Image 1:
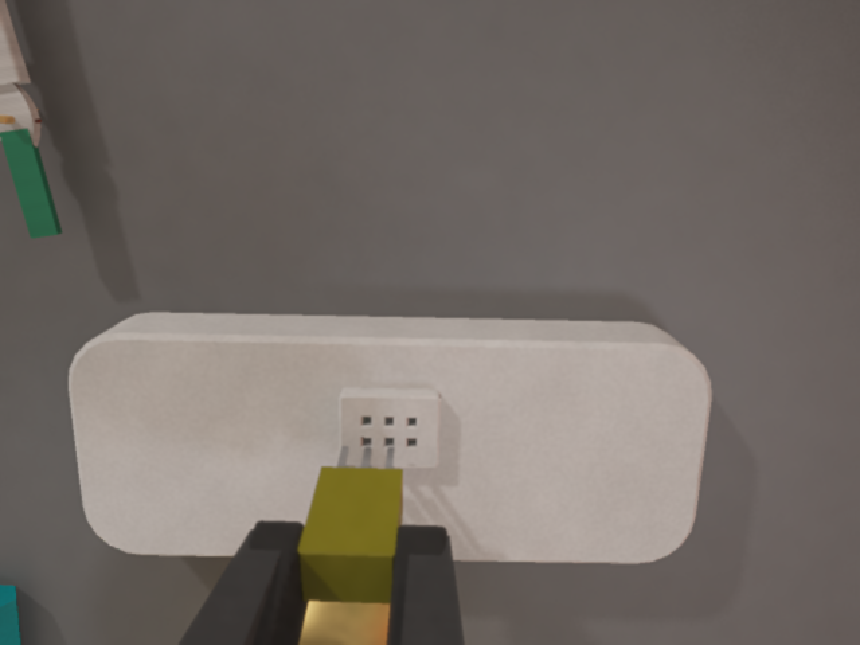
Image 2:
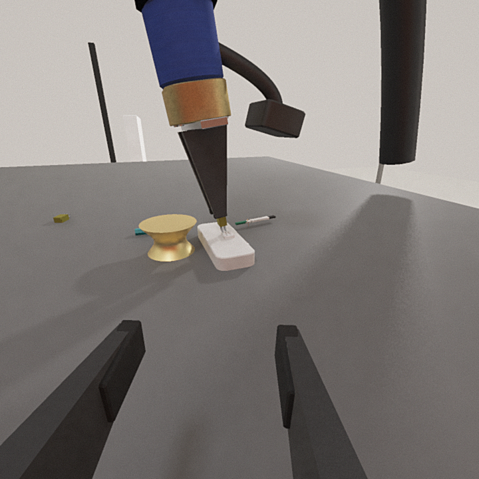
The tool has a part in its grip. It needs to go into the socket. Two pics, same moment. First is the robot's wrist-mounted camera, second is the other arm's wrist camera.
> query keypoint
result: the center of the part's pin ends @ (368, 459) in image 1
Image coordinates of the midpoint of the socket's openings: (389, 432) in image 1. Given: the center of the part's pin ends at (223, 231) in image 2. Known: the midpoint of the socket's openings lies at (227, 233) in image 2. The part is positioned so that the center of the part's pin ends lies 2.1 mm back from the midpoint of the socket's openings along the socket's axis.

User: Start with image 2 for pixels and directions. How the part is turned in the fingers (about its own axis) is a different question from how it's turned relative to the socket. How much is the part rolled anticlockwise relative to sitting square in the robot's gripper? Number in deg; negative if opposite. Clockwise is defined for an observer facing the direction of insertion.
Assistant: 0.0
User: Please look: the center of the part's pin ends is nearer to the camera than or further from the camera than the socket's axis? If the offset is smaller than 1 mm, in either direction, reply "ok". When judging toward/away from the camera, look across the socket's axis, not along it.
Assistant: further
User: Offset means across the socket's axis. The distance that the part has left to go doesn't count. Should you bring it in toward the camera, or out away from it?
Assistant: In toward the camera
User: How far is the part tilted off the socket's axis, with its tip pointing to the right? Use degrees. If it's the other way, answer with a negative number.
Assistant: 8.4
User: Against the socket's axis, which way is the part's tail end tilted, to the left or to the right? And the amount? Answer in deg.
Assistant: left, 8.4°
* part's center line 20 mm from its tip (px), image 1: (352, 550)
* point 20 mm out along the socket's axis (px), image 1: (380, 498)
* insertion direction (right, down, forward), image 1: [0.00, -0.26, 0.97]
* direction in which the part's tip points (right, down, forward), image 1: [0.02, -0.40, 0.92]
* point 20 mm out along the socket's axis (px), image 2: (227, 215)
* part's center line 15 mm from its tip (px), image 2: (221, 218)
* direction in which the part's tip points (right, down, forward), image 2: [0.15, 0.89, 0.42]
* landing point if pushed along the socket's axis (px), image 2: (223, 232)
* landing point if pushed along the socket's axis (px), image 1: (369, 453)
